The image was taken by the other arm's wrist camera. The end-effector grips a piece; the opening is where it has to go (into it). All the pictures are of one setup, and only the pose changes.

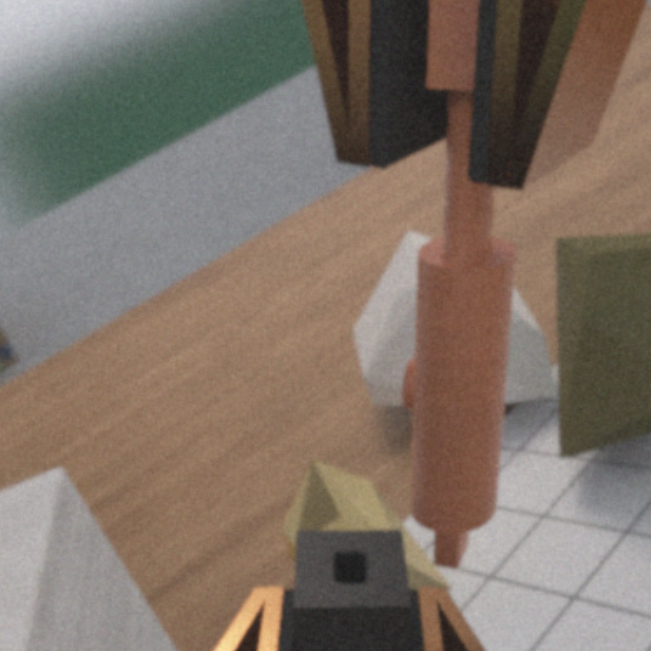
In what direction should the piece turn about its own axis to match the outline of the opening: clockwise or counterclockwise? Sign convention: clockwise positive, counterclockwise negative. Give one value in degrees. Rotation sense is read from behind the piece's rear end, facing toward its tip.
-19
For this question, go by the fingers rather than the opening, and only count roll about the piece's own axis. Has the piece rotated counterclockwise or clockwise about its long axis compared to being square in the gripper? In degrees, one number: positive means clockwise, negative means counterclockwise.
-12
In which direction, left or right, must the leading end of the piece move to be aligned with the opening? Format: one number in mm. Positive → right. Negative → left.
-10.8
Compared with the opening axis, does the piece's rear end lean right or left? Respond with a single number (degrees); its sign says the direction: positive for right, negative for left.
0
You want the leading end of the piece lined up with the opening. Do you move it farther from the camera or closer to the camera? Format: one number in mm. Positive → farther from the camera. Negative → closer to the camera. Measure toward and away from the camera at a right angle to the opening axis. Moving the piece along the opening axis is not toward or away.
-2.6
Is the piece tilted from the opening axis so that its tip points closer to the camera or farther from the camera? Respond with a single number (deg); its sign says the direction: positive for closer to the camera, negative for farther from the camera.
1
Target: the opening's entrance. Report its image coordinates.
x=350, y=566
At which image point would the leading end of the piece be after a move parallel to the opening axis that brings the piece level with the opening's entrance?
x=450, y=556
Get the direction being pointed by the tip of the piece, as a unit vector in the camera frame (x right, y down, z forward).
[0.00, 0.86, 0.51]

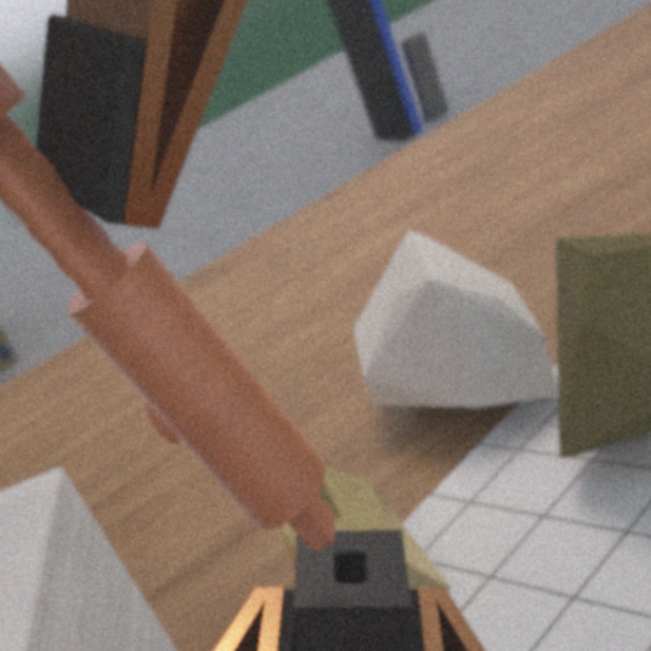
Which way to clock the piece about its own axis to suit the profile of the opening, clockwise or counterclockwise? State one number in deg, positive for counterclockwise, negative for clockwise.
0
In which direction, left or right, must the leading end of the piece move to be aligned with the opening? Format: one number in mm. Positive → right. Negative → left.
2.8
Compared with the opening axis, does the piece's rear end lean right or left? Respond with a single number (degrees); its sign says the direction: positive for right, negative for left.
-35
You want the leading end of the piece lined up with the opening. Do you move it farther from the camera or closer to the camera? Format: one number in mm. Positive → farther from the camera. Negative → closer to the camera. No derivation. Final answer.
2.0
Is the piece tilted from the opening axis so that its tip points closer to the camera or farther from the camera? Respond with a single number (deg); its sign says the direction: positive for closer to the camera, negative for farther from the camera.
-1
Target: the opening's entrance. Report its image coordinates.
x=350, y=566
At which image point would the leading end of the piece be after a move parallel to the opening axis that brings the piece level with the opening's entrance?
x=324, y=577
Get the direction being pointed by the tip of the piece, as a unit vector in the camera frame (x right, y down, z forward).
[0.57, 0.68, 0.46]

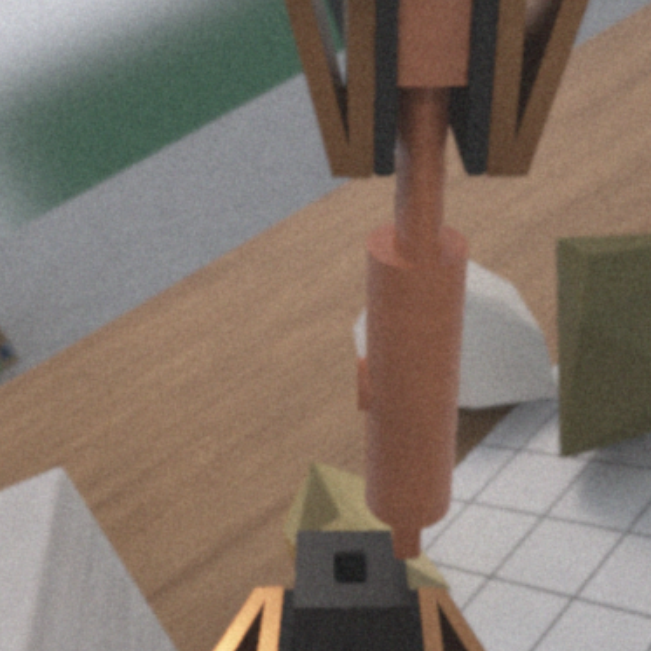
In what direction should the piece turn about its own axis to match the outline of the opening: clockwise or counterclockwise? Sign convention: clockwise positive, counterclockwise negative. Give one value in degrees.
0
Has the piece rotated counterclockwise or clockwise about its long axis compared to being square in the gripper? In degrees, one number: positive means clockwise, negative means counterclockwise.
0
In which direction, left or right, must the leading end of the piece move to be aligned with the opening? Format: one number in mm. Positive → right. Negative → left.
-5.9
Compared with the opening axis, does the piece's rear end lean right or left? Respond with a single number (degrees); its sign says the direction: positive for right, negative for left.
0
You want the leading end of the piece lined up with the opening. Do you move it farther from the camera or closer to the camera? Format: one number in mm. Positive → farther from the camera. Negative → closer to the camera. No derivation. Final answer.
-0.9
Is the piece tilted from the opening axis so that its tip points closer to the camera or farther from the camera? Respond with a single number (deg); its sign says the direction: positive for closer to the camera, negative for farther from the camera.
-5
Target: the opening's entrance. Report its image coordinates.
x=350, y=566
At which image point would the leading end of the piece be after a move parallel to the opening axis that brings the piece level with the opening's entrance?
x=405, y=562
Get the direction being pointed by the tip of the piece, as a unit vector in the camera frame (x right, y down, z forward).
[0.00, 0.80, 0.60]

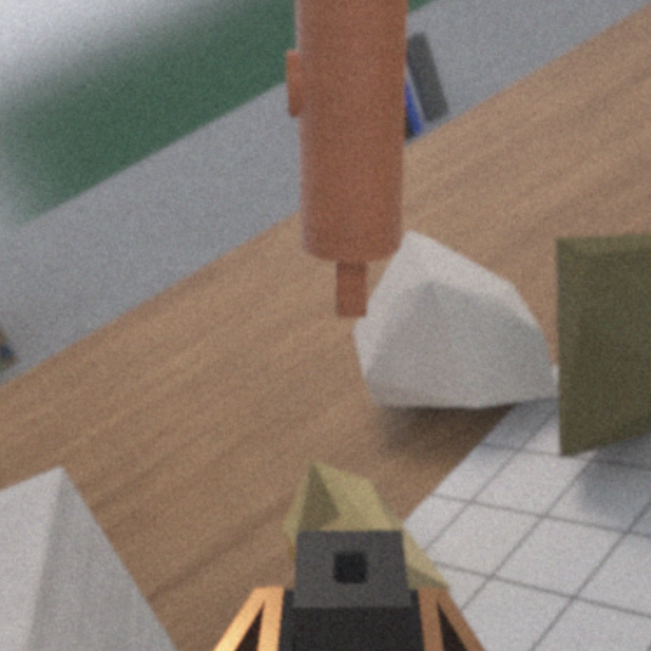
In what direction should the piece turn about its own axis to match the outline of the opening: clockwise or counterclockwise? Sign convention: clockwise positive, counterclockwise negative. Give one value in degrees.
0
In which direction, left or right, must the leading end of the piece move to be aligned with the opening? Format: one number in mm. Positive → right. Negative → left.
0.0
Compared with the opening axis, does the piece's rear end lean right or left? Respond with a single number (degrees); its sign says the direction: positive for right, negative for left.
0
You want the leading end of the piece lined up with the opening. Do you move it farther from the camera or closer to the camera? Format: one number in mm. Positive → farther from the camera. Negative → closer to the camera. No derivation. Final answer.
0.0
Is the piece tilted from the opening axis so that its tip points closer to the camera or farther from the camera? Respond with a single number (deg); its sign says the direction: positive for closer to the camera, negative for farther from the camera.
0
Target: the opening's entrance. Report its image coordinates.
x=350, y=566
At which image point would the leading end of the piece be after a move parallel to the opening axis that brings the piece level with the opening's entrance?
x=350, y=566
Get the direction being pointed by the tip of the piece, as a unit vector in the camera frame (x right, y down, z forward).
[0.00, 0.85, 0.53]

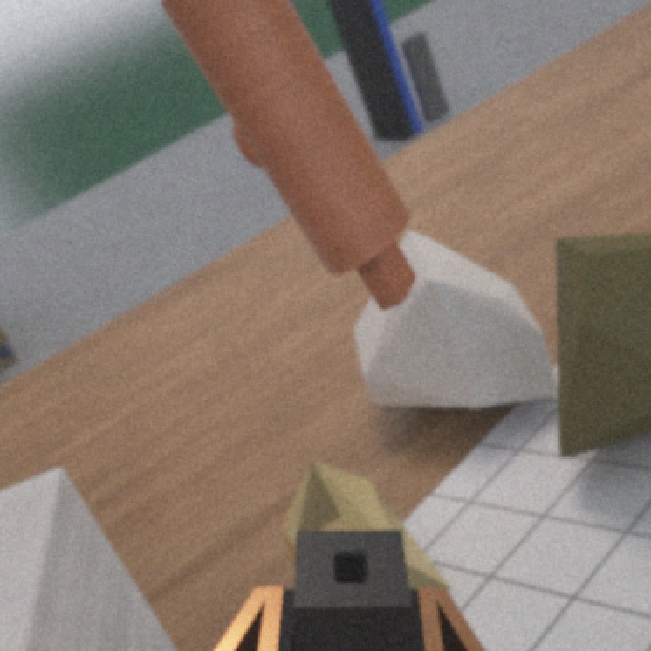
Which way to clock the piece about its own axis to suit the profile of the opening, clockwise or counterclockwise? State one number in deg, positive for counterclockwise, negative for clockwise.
22
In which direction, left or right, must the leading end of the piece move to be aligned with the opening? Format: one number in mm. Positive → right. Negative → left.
-4.6
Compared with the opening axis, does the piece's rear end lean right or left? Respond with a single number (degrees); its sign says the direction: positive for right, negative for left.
-31
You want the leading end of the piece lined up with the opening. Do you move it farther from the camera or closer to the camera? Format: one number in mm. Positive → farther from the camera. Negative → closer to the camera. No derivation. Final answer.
-7.0
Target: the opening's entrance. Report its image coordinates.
x=350, y=566
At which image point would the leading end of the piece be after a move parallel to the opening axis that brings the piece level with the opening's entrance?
x=393, y=532
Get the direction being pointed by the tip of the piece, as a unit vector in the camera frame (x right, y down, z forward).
[0.51, 0.73, 0.46]

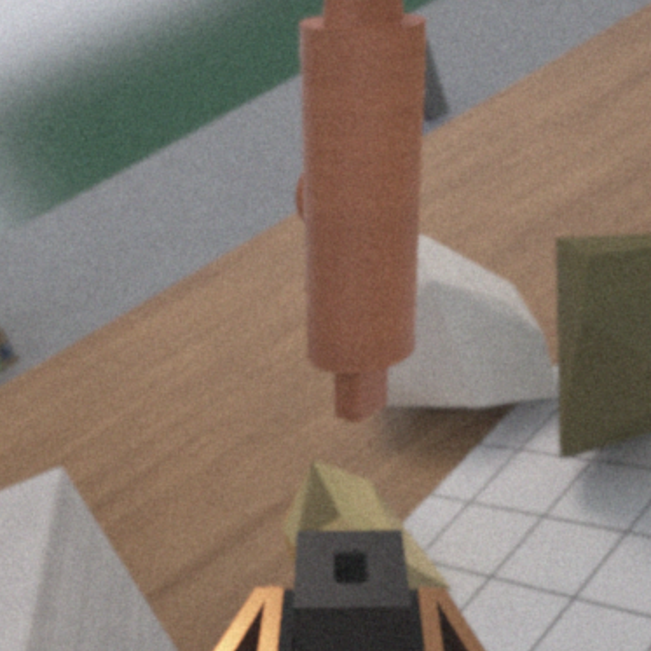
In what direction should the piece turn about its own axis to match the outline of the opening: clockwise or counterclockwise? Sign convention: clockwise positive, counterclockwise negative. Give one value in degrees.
-35
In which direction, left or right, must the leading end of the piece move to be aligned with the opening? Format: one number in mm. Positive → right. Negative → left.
-1.0
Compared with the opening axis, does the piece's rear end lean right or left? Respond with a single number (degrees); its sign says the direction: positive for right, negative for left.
0
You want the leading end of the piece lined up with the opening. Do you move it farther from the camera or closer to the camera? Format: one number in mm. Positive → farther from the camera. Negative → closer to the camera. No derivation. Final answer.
3.8
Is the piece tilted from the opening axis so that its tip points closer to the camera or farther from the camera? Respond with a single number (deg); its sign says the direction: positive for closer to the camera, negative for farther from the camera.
0
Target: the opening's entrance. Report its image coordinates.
x=350, y=566
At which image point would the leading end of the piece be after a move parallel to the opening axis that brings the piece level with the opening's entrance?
x=359, y=587
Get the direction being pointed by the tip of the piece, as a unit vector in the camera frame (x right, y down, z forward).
[0.00, 0.85, 0.53]
